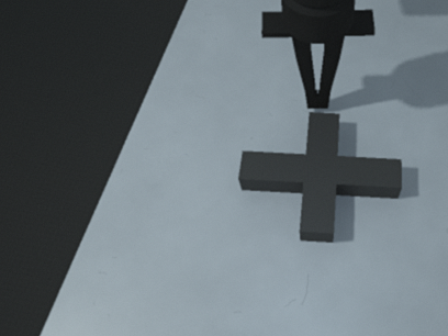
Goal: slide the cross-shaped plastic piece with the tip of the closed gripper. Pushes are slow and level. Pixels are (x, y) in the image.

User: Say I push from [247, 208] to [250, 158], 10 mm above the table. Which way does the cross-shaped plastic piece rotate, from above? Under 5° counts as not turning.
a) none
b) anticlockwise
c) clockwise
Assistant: c
